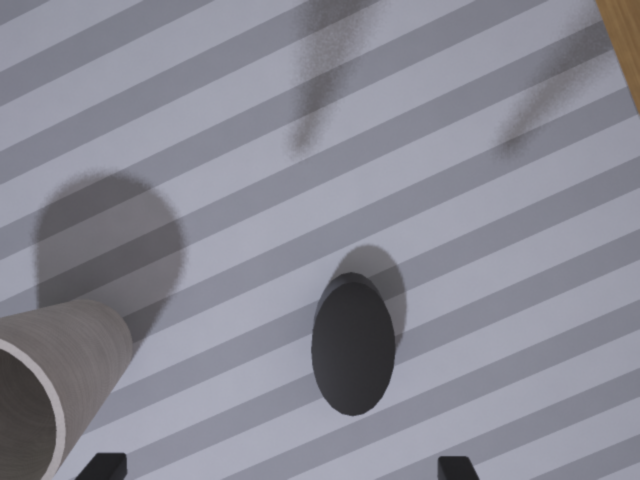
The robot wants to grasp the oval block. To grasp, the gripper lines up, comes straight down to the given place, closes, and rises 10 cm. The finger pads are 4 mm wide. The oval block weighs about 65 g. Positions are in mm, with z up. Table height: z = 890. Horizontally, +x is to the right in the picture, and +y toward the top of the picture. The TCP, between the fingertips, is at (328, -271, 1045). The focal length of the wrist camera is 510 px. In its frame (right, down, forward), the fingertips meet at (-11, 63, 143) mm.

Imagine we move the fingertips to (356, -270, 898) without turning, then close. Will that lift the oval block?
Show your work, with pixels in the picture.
Open fingertips: (277, 319) and (431, 320)
Their height above the table: 8 mm
Way in: clear.
The fingers overlap it by 20 mm from their tips.
Width at the pads: 42 mm
Once gripped, the pads press on it about 5° from head-on.
Weight: about 65 g
Center of mass: (352, 341), 11 mm horizontally from the middle of where it's gripped
The pads can hold that.
Answer: Yes.

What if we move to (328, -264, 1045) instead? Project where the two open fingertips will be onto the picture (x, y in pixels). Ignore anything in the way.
(126, 439) and (437, 442)

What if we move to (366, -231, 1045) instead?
(257, 324) and (580, 327)

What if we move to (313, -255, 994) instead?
(138, 349) and (369, 351)
